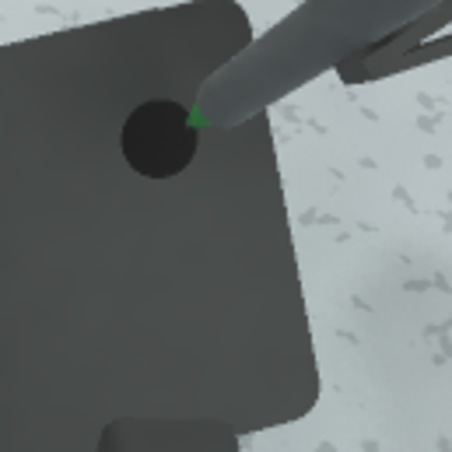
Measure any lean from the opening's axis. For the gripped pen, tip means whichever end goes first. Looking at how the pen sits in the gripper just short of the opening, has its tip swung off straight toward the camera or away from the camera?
Its tip has swung 4° away from the camera.

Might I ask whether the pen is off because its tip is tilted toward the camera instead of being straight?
No

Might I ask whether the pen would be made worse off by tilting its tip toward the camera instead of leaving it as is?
No

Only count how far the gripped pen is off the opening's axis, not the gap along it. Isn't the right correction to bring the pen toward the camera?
Yes

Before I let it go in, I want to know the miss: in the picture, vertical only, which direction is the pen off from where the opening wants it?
Up

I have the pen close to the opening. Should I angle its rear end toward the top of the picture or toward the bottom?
Bottom

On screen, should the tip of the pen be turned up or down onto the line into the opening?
up
